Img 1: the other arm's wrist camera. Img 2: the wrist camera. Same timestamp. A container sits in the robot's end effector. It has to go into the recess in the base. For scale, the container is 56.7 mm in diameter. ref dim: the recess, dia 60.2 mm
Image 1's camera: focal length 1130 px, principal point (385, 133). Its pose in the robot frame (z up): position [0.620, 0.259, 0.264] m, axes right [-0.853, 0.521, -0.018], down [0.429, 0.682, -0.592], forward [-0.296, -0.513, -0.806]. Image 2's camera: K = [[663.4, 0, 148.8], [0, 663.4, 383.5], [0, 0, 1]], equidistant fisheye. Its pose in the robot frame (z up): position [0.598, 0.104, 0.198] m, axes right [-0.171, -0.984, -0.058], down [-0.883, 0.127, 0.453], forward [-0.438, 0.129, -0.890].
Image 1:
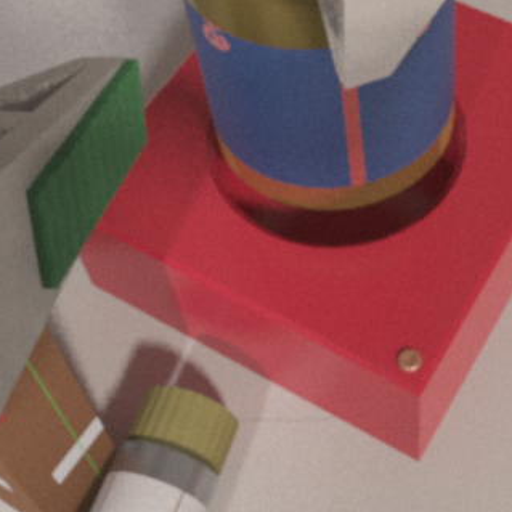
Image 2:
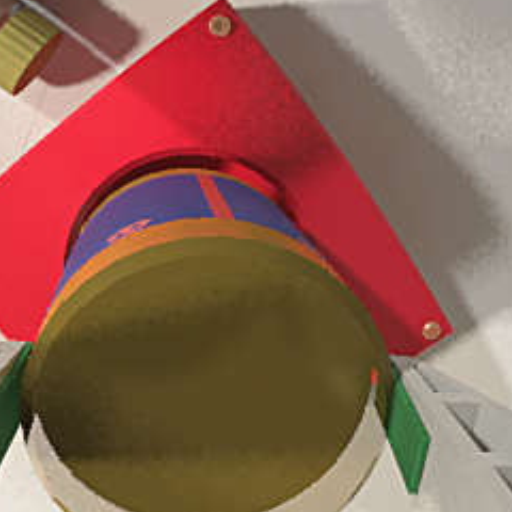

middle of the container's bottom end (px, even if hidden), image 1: (335, 118)
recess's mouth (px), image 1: (336, 135)
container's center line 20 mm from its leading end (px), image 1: (329, 61)
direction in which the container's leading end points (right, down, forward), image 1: [0.04, 0.63, 0.77]
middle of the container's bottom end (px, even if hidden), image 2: (187, 285)
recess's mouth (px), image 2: (191, 275)
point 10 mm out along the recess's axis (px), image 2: (191, 288)
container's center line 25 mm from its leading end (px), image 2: (194, 324)
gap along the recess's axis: 8.2 mm
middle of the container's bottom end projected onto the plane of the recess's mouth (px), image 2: (187, 275)
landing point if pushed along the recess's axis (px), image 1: (337, 138)

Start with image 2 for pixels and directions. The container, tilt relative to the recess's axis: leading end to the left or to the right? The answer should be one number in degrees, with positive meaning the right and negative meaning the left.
-3

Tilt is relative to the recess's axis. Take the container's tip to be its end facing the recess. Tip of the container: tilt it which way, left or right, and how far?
3° to the right

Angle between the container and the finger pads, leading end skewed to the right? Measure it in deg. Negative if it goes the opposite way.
-5

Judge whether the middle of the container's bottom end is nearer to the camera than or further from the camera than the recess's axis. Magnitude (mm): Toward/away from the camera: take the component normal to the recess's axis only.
nearer, 0.1 mm

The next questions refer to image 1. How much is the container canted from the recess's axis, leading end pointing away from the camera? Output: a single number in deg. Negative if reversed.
-3
